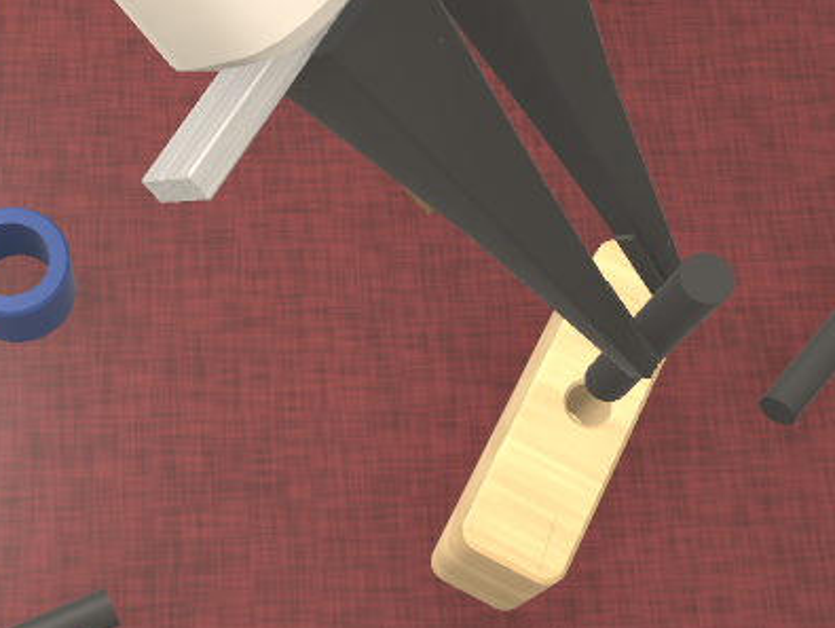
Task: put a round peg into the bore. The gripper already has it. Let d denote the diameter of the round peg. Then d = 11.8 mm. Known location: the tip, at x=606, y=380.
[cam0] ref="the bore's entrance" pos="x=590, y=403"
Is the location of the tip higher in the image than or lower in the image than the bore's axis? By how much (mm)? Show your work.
Tip at x=606, y=380, bore at x=590, y=403
Gap along the axis ≈ 12.8 mm
Pushed straight in, it lands at x=591, y=396
Its miss has a component of 6.8 px up in the image
Scale that way ≈ 3.52 px/mm
Offset = 6.8 / 3.52 = 1.9 mm
Final answer: 1.9 mm higher
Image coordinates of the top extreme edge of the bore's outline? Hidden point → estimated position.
x=588, y=381
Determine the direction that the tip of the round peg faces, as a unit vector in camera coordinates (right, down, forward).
[-0.04, 0.28, 0.96]
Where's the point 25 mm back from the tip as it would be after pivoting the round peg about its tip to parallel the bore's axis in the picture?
x=641, y=345
